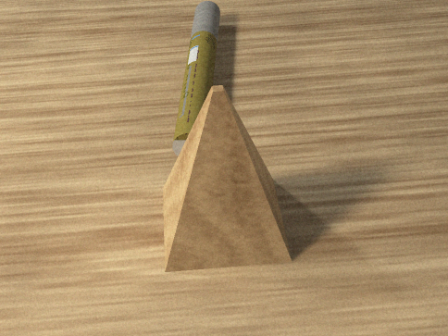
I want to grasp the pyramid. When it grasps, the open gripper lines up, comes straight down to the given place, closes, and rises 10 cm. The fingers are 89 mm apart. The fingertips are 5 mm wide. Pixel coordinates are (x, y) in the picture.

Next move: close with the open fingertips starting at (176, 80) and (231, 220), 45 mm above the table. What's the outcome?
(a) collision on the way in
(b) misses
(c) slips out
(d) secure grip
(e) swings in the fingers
d
